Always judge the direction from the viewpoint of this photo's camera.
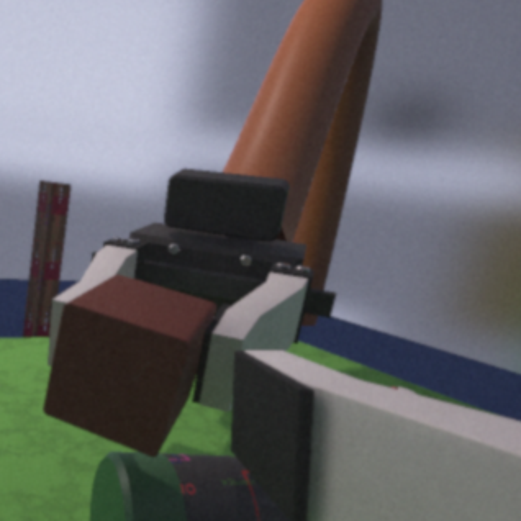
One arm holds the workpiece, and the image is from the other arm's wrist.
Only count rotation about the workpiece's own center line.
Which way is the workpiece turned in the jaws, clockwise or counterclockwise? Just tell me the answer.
clockwise
